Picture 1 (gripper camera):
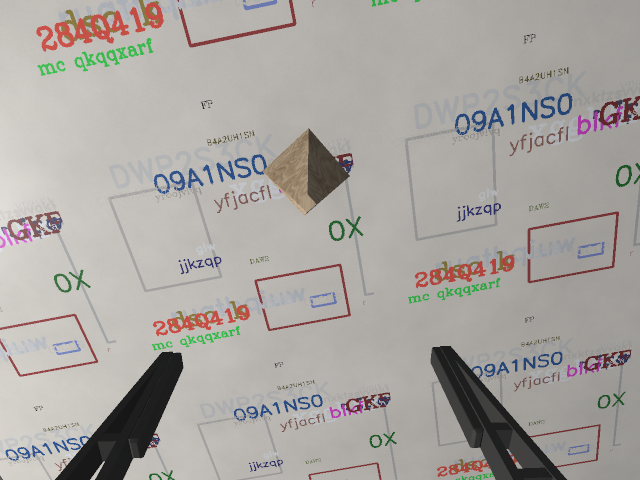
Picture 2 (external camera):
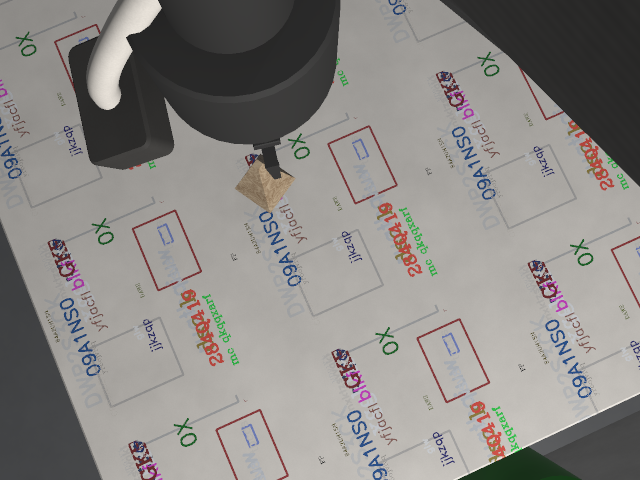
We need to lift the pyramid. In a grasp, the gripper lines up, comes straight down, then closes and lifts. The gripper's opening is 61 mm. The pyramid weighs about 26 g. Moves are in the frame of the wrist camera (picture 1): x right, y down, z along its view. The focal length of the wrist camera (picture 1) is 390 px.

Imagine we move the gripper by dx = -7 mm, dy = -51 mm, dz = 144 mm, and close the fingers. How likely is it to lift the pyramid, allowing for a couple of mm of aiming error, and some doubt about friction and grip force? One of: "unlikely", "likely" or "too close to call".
unlikely

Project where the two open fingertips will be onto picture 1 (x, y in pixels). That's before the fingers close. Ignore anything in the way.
(254, 204) and (353, 203)
